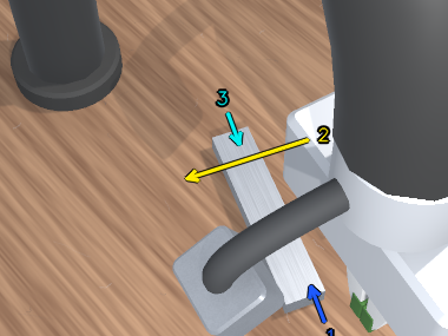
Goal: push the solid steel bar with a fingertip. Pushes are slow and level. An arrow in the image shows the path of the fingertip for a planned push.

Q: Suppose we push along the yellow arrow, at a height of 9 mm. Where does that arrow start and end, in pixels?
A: From (307, 140) to (187, 178)

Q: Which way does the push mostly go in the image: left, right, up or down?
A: left

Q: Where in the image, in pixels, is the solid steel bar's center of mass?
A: (265, 215)

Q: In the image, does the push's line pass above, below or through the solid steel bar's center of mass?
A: Above it

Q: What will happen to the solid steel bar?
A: It slides, and turns counterclockwise by about 40° (seen from above).
